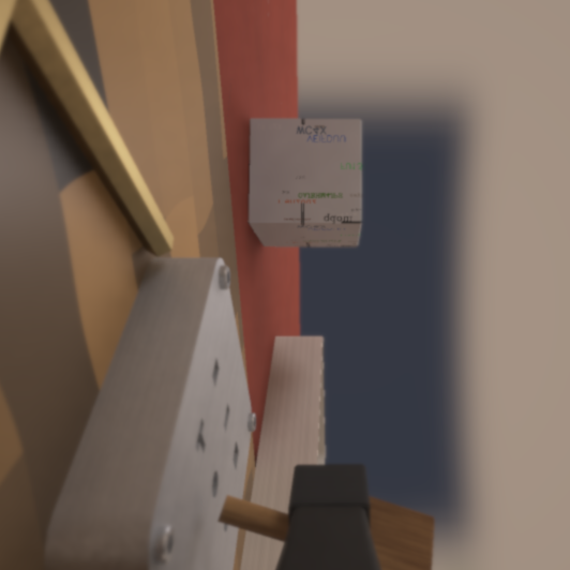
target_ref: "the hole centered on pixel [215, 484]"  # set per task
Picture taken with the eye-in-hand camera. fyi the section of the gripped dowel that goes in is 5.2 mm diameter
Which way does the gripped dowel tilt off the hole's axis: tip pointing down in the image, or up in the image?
up
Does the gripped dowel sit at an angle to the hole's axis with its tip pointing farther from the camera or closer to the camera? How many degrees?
closer, 10 degrees
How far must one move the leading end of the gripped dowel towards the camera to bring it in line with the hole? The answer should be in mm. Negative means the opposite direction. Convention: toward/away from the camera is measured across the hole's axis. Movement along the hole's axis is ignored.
-8.2
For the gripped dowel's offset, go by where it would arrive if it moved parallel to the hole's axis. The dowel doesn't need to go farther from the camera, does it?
Yes, it does.
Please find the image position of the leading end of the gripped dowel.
[222, 508]
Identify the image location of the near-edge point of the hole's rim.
[212, 483]
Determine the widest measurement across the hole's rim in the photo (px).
27 px
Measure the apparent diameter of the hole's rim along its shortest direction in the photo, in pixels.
5 px
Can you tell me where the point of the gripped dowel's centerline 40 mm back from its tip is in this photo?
[409, 566]
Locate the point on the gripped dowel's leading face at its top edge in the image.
[227, 494]
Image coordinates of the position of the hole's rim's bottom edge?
[214, 497]
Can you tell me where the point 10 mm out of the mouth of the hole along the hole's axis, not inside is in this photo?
[261, 484]
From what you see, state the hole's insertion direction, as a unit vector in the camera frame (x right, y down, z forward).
[-1.00, 0.00, -0.01]
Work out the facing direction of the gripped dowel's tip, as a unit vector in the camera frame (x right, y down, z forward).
[-0.94, -0.33, -0.08]
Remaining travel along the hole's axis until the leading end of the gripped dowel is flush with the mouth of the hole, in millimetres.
3.5 mm
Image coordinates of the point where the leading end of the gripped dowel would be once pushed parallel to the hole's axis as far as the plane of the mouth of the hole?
[204, 508]
